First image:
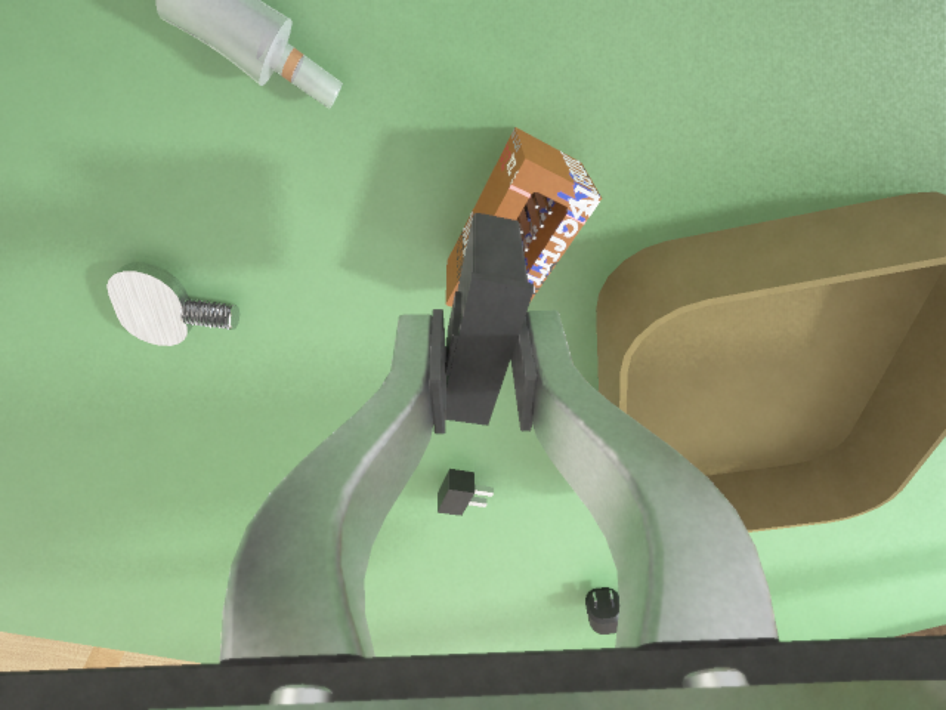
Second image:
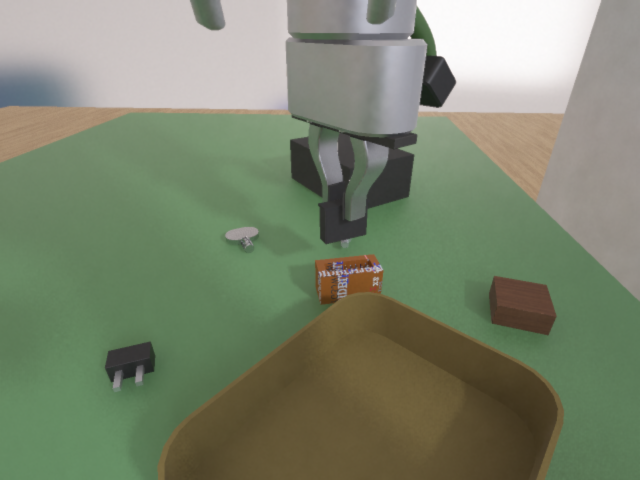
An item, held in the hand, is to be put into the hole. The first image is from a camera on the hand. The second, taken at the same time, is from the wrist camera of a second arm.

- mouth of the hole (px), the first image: [517, 256]
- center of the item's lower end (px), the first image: [480, 283]
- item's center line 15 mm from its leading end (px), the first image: [480, 318]
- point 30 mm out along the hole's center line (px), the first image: [529, 319]
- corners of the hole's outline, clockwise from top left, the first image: [533, 190], [570, 208], [504, 309], [471, 297]
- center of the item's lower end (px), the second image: [343, 236]
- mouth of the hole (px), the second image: [348, 265]
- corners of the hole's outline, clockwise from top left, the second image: [323, 263], [369, 258], [373, 266], [326, 271]
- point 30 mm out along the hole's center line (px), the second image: [350, 231]
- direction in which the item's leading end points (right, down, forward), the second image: [0.01, 0.88, 0.47]
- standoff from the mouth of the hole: 0.0193 m
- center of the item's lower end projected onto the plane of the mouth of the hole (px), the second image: [342, 257]
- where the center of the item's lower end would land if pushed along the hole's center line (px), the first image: [477, 245]

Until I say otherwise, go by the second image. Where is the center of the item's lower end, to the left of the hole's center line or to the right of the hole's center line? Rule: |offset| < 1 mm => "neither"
left

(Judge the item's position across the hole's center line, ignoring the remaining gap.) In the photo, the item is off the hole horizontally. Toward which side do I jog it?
The right side

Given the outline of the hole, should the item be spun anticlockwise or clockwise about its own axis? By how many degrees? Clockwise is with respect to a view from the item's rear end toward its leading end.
14.8° clockwise

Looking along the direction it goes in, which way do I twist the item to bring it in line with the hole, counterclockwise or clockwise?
Twist it 14.8° clockwise.

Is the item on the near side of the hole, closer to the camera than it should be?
No

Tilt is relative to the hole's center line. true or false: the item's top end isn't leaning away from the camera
false

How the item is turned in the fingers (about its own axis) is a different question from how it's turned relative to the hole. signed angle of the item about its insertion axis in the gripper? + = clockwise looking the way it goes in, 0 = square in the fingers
+12.1°

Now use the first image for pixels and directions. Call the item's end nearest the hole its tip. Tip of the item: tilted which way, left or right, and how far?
1.9° to the right
